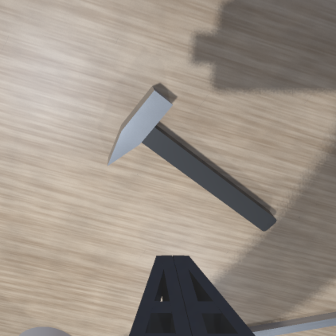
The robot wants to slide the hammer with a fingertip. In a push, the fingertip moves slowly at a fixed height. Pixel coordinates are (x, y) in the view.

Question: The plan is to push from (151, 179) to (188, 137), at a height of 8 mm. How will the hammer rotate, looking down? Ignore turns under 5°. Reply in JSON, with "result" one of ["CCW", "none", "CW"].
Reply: {"result": "CCW"}
